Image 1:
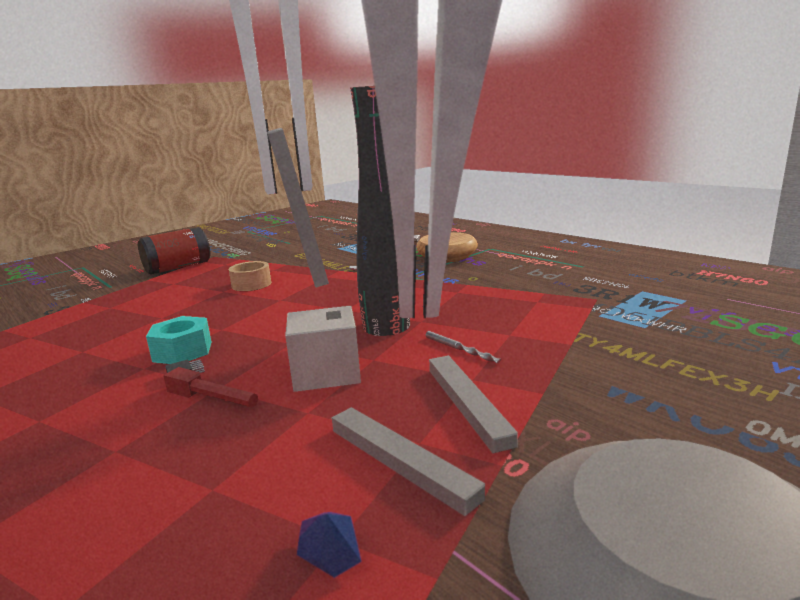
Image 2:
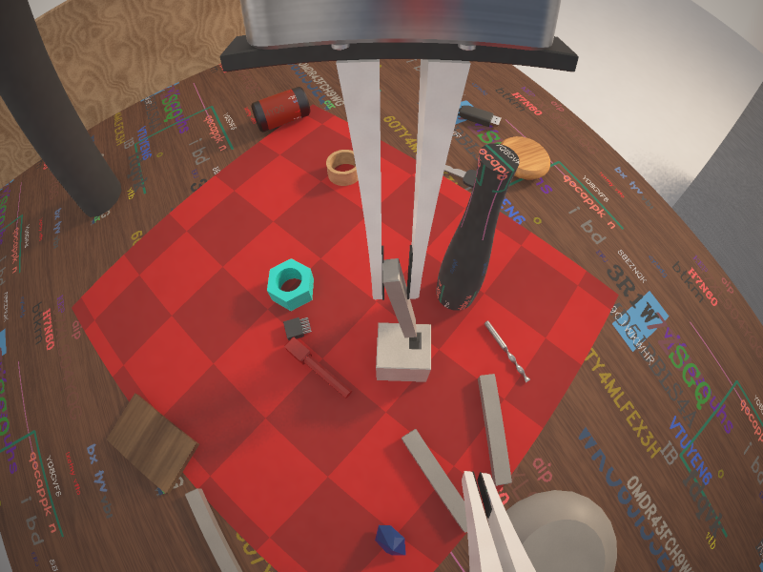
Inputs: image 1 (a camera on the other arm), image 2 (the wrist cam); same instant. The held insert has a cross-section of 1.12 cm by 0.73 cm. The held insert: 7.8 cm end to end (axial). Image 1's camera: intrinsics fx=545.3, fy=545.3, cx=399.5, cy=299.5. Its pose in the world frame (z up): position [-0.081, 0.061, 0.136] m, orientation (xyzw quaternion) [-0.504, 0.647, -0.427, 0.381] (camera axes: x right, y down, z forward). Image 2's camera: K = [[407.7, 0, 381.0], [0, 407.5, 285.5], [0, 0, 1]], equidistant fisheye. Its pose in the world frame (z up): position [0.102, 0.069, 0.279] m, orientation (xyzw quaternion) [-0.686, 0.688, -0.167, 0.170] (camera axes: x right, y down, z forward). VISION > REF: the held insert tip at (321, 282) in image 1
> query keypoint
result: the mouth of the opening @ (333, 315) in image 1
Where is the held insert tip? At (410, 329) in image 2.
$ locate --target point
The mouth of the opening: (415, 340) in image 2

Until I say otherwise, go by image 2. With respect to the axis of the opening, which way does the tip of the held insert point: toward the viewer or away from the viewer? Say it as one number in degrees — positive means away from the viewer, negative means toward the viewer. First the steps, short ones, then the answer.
Tip at (410, 329)
50 mm back along its center line: (399, 296)
If it were straight, that would be at (416, 292)
The difference has a component of 6.2 px toward the viewer
At about 1.81 px/mm, that's 6.2 / 1.81 = 3.4 mm
Its upper end leans asin(3.4 / 50) = 4° that way, so its tip points away from the viewer
=> 4
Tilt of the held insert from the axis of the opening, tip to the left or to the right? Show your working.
Tip at (410, 329)
50 mm back along its center line: (399, 296)
If it were straight, that would be at (416, 292)
The difference has a component of 15.8 px to the left
At about 2.02 px/mm, that's 15.8 / 2.02 = 7.8 mm
Its upper end leans asin(7.8 / 50) = 9° that way, so its tip points to the right
=> right
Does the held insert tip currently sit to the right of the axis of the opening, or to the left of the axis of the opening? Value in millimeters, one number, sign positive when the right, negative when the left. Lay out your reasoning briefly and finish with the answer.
Tip at (410, 329), opening at (415, 340)
Gap along the axis ≈ 18.6 mm
Pushed straight in, it lands at (408, 339)
Its miss has a component of 6.9 px to the left
Scale that way ≈ 1.54 px/mm
Offset = 6.9 / 1.54 = 4.5 mm
=> -4.5
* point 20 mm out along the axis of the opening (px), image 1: (329, 279)
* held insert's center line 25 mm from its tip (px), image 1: (307, 237)
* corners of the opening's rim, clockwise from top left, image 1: (325, 312), (340, 310), (341, 318), (326, 320)
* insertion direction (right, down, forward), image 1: [0.06, 0.94, 0.35]
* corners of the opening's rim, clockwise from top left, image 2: (409, 331), (421, 332), (421, 349), (409, 349)
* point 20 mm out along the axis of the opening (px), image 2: (417, 329)
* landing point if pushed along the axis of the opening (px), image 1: (325, 315)
